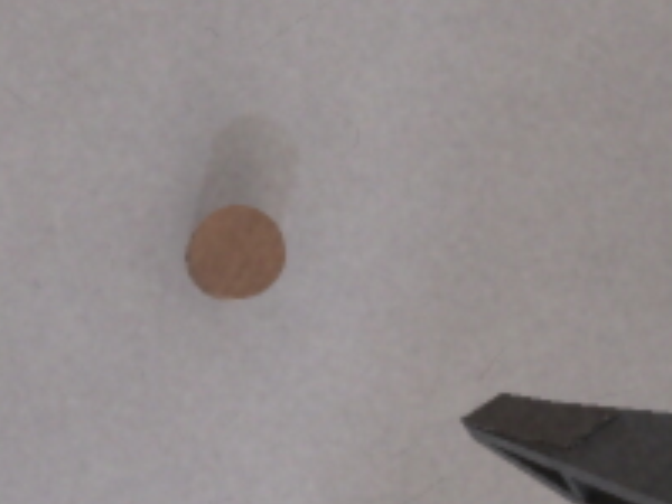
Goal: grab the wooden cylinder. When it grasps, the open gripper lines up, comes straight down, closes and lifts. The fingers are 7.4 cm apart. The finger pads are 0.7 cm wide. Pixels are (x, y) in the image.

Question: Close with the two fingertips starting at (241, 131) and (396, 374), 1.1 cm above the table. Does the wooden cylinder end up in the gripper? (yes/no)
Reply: no
